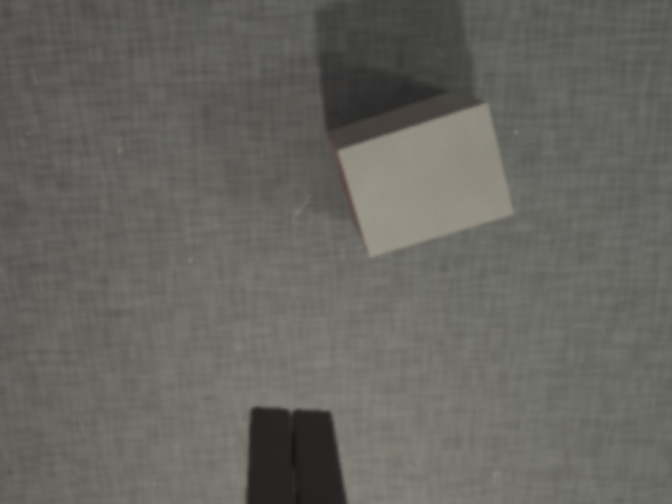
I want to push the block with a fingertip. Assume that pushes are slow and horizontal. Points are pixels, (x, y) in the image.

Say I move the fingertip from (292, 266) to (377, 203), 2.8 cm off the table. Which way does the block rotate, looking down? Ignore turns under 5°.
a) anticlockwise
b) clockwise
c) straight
c
